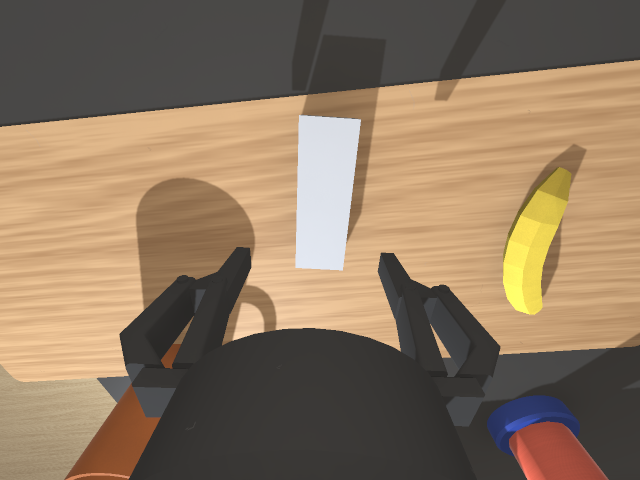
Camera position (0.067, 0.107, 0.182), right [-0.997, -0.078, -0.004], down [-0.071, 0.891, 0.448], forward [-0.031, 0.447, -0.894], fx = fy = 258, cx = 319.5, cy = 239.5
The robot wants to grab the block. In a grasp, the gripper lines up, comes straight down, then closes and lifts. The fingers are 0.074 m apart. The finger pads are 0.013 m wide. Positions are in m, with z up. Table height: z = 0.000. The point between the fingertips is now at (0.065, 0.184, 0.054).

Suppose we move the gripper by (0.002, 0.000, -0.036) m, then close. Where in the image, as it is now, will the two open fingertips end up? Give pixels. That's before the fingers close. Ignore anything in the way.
(260, 231) and (366, 235)

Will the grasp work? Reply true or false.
true
